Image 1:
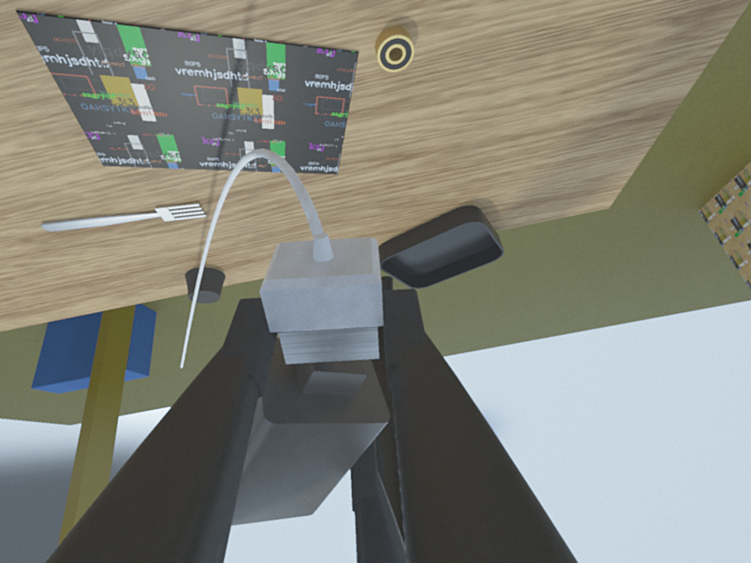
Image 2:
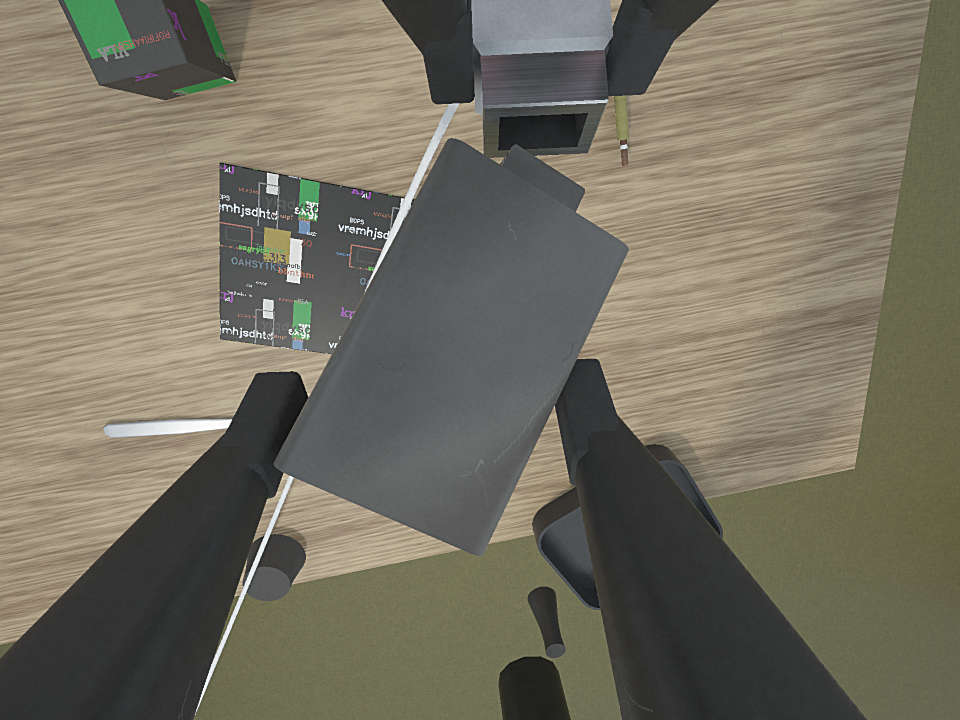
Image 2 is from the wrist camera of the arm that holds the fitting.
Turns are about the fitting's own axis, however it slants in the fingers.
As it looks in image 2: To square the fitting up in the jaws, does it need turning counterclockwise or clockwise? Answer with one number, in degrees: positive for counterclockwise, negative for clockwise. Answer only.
+15.7
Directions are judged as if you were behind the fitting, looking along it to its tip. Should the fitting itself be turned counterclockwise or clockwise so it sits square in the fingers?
Counterclockwise
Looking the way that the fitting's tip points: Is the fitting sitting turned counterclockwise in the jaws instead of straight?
No
